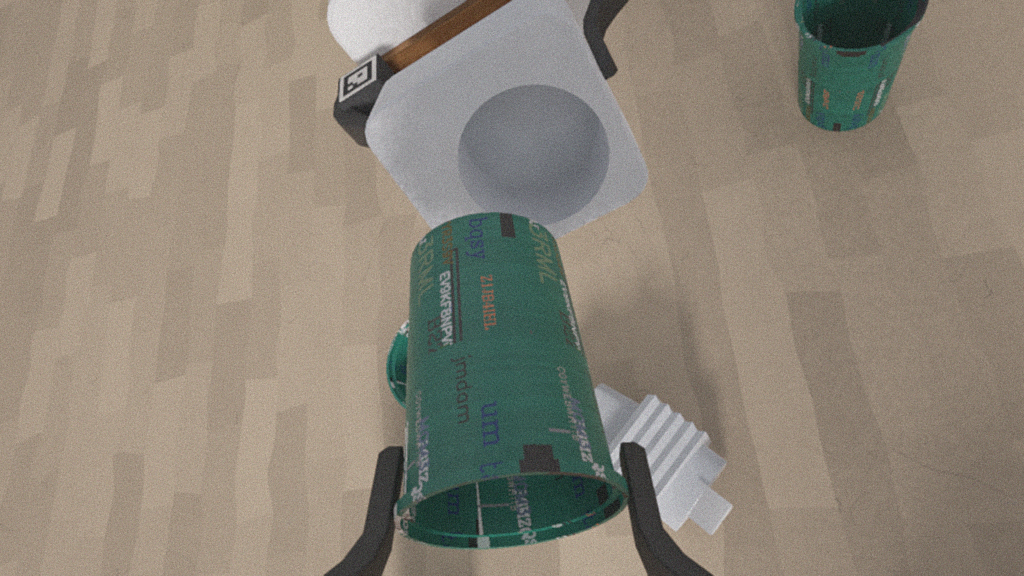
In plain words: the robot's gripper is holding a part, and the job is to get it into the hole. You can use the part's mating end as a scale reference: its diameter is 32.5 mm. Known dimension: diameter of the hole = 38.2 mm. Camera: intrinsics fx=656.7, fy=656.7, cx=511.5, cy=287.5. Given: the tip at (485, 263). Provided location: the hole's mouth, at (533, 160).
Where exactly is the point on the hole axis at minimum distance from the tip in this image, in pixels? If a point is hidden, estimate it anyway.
(539, 225)
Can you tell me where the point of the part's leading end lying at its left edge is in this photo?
(411, 270)
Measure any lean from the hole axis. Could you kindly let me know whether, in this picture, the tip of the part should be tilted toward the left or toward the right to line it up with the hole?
The tip should be tilted toward the right.
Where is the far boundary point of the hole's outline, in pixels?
(533, 226)
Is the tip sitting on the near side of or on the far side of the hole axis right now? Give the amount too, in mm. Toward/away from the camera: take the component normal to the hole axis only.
far side, 9.0 mm
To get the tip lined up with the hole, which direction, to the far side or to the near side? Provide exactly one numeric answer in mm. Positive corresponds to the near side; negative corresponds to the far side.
9.0
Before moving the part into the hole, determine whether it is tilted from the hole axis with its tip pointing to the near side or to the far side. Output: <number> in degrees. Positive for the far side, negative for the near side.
-19
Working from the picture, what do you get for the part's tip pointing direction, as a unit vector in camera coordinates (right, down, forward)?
[-0.11, -0.80, 0.58]
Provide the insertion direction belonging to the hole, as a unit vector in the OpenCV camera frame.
[-0.01, -0.57, 0.82]
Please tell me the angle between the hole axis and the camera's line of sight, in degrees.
24°
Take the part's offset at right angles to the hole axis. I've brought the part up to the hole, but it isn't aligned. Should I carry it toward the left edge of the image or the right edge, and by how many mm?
The right edge, 11.8 mm
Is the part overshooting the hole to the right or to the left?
left
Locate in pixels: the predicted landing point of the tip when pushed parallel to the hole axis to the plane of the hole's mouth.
(488, 193)
